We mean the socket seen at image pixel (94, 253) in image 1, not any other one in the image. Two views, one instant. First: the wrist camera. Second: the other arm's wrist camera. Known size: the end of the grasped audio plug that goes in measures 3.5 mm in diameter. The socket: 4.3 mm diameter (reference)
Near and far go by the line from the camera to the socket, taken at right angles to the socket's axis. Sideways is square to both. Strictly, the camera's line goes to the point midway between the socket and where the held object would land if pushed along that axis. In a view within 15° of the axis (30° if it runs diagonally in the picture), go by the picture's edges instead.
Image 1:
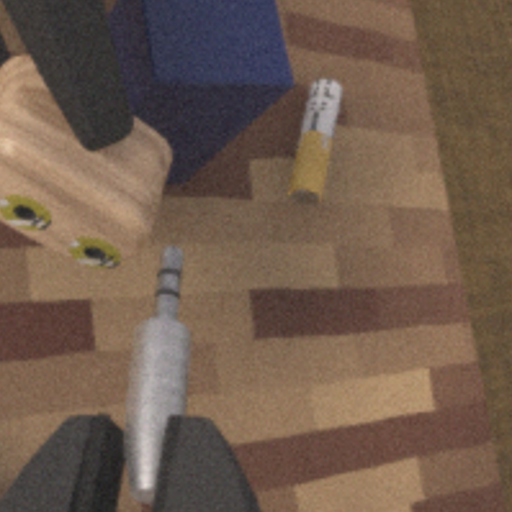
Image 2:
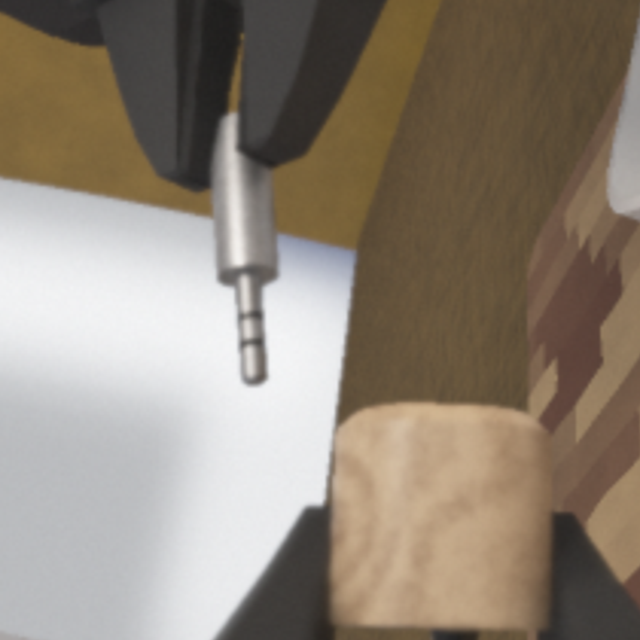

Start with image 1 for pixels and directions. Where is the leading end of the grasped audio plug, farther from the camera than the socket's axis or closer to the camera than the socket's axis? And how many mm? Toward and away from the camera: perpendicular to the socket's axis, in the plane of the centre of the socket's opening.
closer, 21.3 mm

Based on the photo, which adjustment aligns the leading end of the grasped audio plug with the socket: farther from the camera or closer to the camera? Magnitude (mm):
farther, 21.3 mm

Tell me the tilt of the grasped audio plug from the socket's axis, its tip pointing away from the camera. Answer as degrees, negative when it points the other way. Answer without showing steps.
+6

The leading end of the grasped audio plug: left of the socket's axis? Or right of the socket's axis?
right

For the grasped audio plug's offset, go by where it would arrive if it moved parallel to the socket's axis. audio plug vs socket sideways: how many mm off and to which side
11.9 mm, right

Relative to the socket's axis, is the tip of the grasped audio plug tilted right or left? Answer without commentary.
left

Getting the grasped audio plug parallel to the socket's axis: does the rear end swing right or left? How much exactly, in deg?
left, 5°
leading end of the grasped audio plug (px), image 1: [172, 251]
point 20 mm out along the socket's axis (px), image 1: [66, 358]
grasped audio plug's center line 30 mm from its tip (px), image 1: [154, 444]
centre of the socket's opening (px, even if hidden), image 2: [459, 462]
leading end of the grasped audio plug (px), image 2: [255, 383]
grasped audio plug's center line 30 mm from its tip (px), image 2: [241, 165]
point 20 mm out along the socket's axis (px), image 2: [461, 298]
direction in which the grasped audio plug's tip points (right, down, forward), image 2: [0.09, 0.99, -0.12]
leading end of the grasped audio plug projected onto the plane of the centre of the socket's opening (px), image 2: [251, 459]
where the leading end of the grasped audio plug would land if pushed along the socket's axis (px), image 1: [185, 201]

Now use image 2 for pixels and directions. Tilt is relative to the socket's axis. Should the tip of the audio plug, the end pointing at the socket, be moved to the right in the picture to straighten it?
No

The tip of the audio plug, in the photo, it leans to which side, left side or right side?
right
